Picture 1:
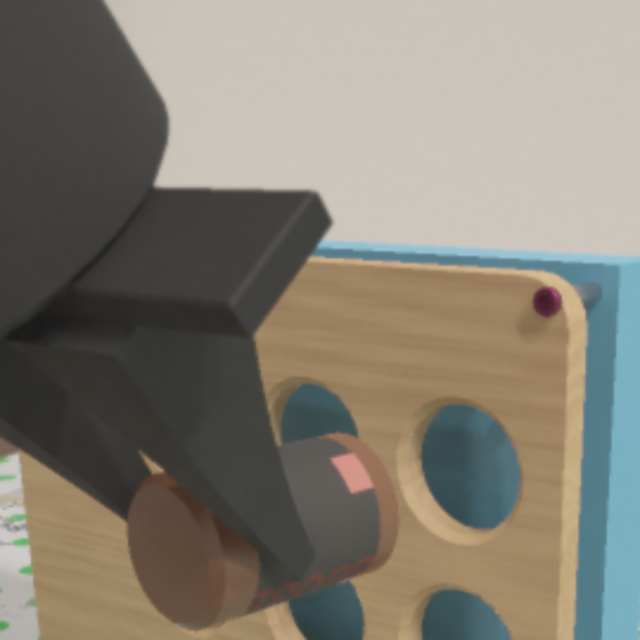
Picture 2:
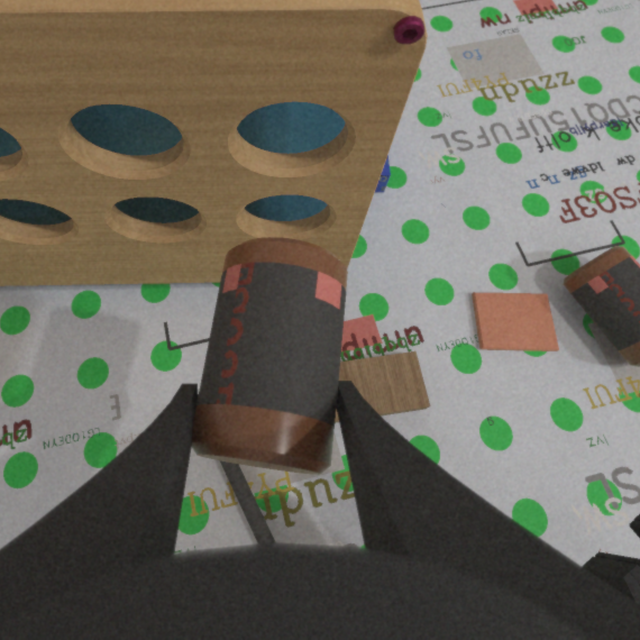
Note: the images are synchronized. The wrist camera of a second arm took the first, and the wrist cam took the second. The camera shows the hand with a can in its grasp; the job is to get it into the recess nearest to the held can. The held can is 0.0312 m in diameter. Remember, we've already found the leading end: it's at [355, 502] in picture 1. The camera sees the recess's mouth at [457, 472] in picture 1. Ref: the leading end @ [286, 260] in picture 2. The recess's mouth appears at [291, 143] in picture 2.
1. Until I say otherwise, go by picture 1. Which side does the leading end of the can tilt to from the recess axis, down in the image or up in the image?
down

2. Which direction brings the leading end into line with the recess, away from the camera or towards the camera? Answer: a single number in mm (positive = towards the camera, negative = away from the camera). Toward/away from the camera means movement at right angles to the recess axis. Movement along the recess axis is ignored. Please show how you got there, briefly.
Picture 1: leading end at [355, 502], recess at [457, 472]
Picture 2: leading end at [286, 260], recess at [291, 143]
Let g be the gap along the axis, d the offset away from picture 1's camera, and s the offset downward in picture 1
s ≈ -1.7 mm
In picture 1 it looks 23.2 mm out along the axis: 0.59 g + 0.81 d = 23.2
In picture 2 it looks -2.5 mm across the axis (right is positive): -0.93 d + 0.37 s = -2.5
Solving: g = 36.6 mm, d = 2.0 mm
So: +2.0

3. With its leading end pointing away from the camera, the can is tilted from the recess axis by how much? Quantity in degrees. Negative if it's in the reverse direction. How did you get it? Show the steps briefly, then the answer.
If it were straight, the can would be seen about 41° from end-on
It's seen about 50° from end-on
Its rear end leans 50 - 41 = 9° away from the camera, so its leading end points towards the camera
So: -9
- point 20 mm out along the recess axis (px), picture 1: [409, 490]
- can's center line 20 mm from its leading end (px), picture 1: [283, 522]
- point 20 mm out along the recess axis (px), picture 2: [294, 205]
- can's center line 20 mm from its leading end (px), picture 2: [276, 337]
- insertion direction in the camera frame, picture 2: [-0.02, -0.90, 0.43]
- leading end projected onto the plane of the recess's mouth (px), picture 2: [282, 142]
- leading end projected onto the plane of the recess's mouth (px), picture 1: [448, 467]

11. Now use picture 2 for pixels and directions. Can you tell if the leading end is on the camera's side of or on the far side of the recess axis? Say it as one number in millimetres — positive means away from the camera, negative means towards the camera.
-0.9

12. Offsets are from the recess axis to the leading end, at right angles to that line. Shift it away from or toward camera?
Away

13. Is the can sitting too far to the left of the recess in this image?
Yes

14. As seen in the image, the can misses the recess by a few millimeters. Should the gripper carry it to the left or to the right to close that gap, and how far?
To the right, 2.5 mm
